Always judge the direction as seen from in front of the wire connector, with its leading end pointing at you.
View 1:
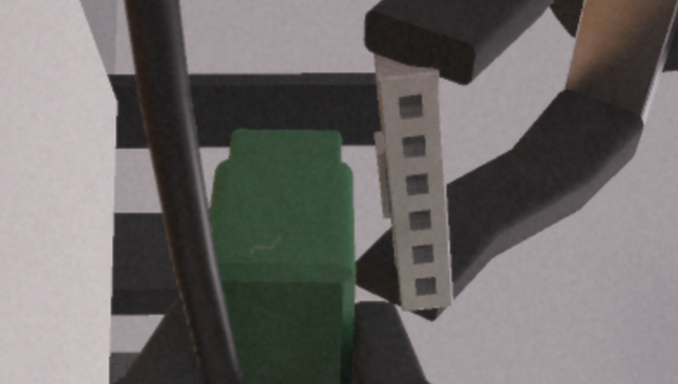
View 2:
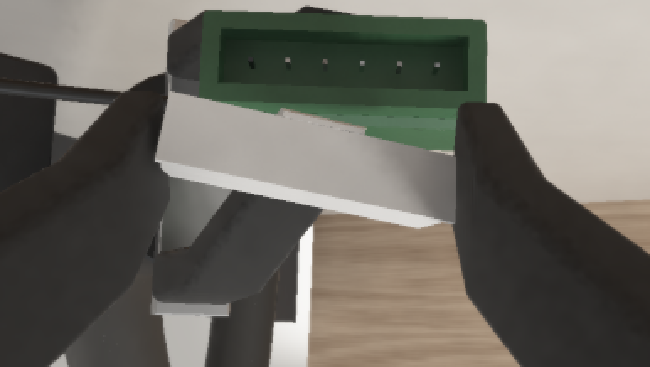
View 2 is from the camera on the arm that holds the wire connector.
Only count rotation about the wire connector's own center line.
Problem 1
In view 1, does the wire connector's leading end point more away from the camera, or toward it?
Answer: toward
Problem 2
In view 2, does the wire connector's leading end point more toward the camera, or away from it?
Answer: away
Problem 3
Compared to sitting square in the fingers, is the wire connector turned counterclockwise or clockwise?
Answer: counterclockwise
